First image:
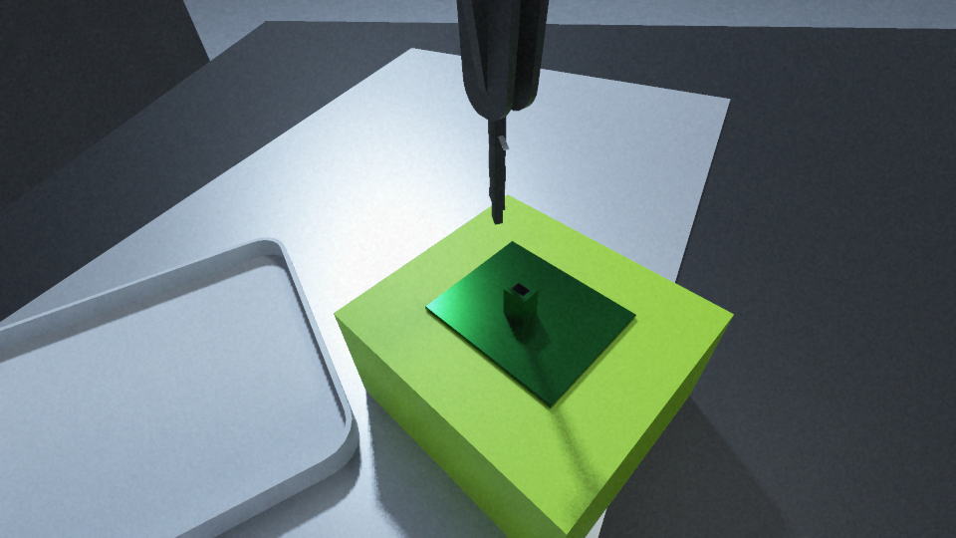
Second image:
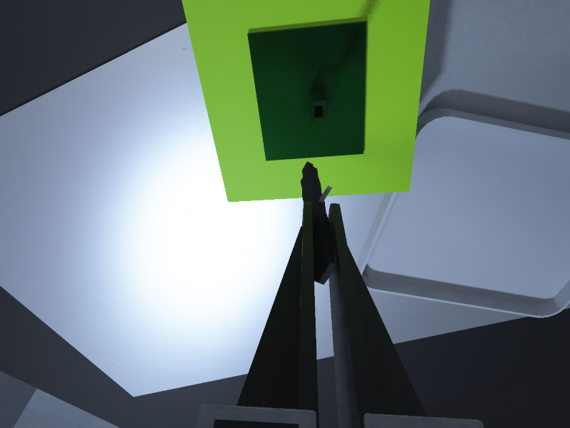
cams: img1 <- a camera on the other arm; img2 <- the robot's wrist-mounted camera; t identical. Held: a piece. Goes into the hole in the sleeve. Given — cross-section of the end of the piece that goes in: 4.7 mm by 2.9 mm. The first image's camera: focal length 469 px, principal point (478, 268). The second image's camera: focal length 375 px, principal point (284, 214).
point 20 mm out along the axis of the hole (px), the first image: (522, 248)

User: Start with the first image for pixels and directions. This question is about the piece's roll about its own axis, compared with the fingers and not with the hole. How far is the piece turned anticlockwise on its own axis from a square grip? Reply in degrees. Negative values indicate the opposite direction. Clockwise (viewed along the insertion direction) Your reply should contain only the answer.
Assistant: -25
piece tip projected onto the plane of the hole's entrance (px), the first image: (497, 258)
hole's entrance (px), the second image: (318, 111)

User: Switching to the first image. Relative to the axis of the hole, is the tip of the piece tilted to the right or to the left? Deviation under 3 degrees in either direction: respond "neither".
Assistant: neither

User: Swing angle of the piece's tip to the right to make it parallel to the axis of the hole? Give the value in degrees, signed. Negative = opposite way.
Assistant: +1
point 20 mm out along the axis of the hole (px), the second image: (320, 130)
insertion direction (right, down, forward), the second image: [0.05, -0.58, 0.81]
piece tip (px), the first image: (496, 219)
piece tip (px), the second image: (307, 166)

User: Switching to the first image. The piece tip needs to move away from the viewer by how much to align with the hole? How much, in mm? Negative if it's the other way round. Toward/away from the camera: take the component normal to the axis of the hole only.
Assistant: -16

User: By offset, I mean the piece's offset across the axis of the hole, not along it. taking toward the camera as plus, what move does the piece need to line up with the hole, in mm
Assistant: +16 mm
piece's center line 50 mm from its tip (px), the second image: (318, 230)

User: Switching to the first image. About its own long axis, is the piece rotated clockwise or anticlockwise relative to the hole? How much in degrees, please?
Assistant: clockwise, 33 degrees

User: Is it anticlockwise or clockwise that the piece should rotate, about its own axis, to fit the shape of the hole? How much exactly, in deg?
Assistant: anticlockwise, 33 degrees
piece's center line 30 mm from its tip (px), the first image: (497, 150)
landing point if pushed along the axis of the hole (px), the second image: (307, 147)
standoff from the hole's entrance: 19 mm

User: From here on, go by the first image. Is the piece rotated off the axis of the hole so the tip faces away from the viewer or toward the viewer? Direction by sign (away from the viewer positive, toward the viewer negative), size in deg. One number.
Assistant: +6
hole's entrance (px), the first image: (520, 289)

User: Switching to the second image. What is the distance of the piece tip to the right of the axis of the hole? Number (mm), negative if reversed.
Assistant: -6

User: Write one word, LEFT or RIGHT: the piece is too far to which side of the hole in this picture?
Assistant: LEFT
